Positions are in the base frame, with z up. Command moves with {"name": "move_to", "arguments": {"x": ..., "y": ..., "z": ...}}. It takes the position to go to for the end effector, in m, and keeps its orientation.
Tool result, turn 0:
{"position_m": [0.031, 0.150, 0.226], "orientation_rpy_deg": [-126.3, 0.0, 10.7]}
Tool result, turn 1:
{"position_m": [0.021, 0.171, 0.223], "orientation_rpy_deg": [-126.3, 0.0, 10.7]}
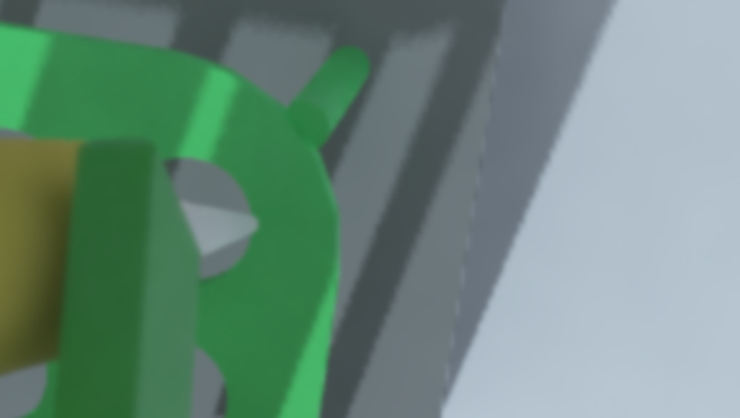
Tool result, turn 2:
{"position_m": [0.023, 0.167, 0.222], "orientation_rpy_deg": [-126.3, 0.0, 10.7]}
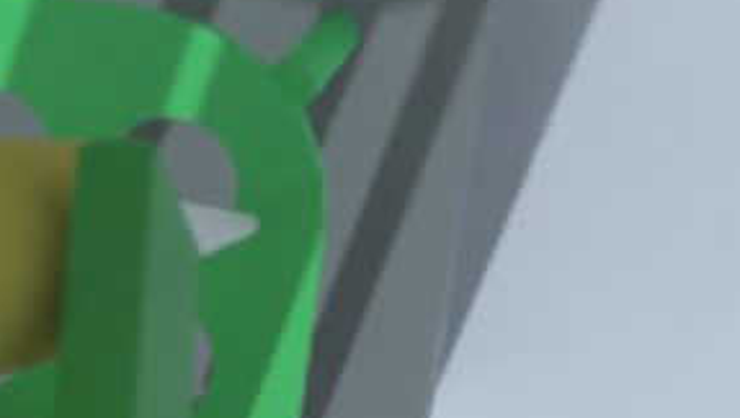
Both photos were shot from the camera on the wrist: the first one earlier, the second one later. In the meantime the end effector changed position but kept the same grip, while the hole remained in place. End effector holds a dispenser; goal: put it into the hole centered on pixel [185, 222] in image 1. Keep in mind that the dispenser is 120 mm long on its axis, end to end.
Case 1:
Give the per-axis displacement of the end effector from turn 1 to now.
[0.002, -0.004, -0.001]

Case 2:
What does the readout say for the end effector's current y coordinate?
0.167

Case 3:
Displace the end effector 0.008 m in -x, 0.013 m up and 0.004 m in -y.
{"name": "move_to", "arguments": {"x": 0.015, "y": 0.163, "z": 0.235}}
